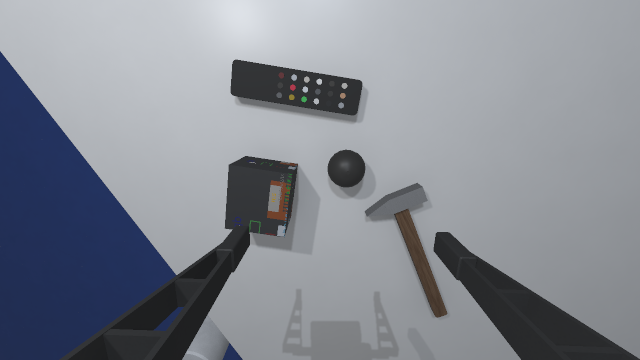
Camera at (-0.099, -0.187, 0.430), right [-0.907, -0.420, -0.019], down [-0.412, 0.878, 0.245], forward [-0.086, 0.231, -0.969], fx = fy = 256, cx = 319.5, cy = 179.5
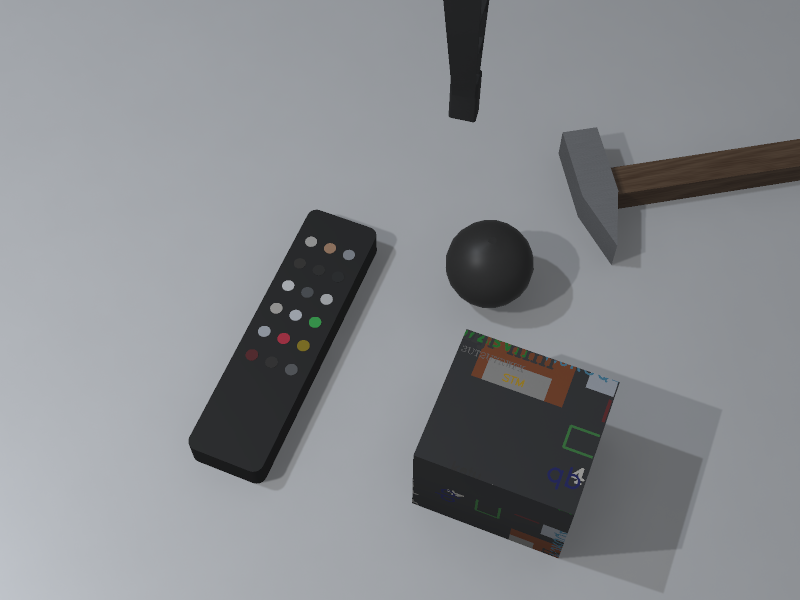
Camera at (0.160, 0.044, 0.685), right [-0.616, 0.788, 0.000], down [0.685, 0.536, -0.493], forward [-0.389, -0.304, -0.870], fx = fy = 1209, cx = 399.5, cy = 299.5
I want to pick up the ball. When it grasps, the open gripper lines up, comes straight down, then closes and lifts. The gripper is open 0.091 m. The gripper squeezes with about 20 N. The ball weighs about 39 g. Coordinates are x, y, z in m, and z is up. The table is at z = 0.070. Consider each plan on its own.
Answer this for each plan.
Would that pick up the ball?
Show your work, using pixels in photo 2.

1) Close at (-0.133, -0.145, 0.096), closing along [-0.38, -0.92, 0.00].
Open fingertips: (415, 221) and (497, 342)
Their height above the table: 0.026 m
Way in: clear.
The fingers overlap it by 0.015 m from their tips.
They only catch its edge, so the first finger pushes it aside.
Answer: No.

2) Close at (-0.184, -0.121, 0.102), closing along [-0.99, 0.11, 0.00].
Open fingertips: (489, 284) and (594, 188)
Their height above the table: 0.032 m
Way in: a finger hits the ball at (484, 268).
Answer: No.

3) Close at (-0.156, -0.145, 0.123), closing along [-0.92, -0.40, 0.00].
Open fingertips: (463, 295) and (499, 162)
Their height above the table: 0.053 m
Way in: clear.
Between the pads: nothing. They close 0.003 m short of it.
Answer: No.

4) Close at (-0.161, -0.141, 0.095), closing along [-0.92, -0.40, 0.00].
Open fingertips: (472, 318) and (506, 188)
Their height above the table: 0.025 m
Way in: clear.
The fingers overlap it by 0.025 m from their tips.
Width at the pads: 0.049 m
Once gripped, the pads press on it head-on.
Weight: about 39 g
Center of mass: (489, 264), 0.001 m horizontally from the middle of where it's gripped
The pads can hold that.
Answer: Yes.
